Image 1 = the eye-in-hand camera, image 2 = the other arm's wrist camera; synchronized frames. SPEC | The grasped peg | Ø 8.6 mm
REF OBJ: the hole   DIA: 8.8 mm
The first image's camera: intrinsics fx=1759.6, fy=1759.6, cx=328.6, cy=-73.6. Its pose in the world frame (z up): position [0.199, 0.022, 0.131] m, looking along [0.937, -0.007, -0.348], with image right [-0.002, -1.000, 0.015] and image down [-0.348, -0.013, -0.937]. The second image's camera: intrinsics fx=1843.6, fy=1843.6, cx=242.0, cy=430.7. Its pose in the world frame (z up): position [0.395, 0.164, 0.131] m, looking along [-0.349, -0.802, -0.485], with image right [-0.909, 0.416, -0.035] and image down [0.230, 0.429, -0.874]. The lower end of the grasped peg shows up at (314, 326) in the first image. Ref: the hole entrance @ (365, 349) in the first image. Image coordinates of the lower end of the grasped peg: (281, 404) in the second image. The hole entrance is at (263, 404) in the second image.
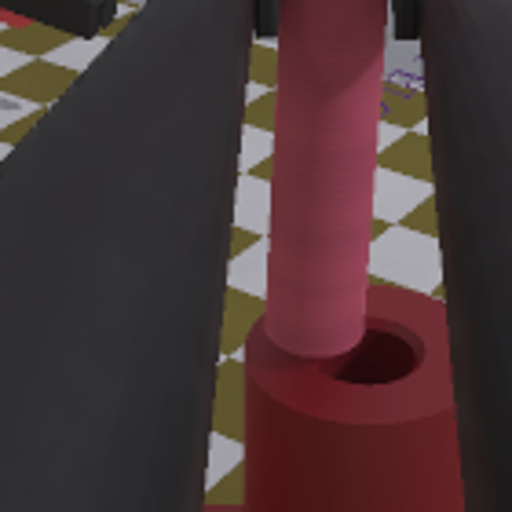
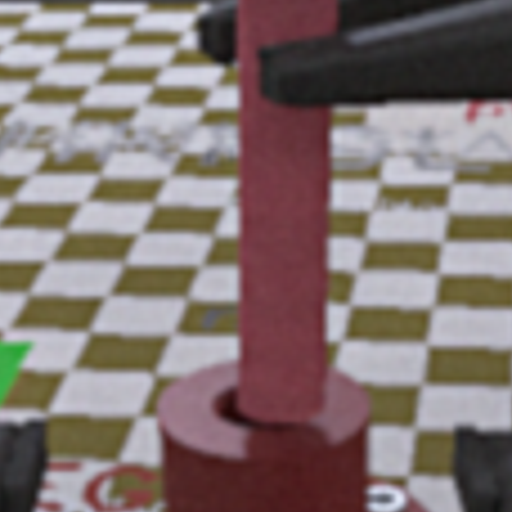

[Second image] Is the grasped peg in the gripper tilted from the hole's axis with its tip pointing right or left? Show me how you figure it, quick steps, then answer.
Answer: Tip at (281, 404)
30 mm back along its center line: (286, 99)
If it were straight, that would be at (273, 106)
The difference has a component of 13.0 px right
At about 11.22 px/mm, that's 13.0 / 11.22 = 1.2 mm
Its rear end leans asin(1.2 / 30) = 2° that way, so its tip points left
Answer: Left

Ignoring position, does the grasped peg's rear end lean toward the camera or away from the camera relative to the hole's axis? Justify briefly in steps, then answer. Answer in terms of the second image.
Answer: If it were straight, the grasped peg would be seen about 62° from end-on
It's seen about 65° from end-on
Its rear end leans 65 - 62 = 3° away from the camera, so its tip points toward the camera
Answer: Away

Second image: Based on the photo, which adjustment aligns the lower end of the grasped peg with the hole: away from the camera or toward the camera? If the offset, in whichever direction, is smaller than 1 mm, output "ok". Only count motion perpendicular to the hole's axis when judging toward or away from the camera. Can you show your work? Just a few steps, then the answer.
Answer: The second image: tip at (281, 404), hole at (263, 404)
The first image: tip at (314, 326), hole at (365, 349)
Let g be the gap along the axis, d the offset away from the second image's camera, and s the offset to the right in the second image
s ≈ 1.8 mm
In the second image it looks 0.0 mm out along the axis: 0.88 g + 0.47 d = 0.0
In the first image it looks -4.5 mm across the axis (right is positive): 0.92 d - 0.38 s = -4.5
Solving: g = 2.2 mm, d = -4.1 mm
Answer: Away
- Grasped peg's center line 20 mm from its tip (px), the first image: (326, 124)
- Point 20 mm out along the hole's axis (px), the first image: (371, 143)
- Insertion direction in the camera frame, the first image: [-0.01, 0.94, 0.35]
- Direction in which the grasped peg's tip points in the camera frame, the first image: [-0.05, 0.91, 0.40]
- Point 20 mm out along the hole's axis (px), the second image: (257, 217)
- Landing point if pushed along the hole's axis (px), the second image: (282, 424)
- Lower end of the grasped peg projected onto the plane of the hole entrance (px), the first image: (313, 348)

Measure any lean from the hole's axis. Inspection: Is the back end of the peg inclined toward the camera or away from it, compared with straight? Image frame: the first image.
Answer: The back end is inclined 3° toward the camera.

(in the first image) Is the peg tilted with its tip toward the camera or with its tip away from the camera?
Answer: It's tilted 3° with its tip away from the camera.
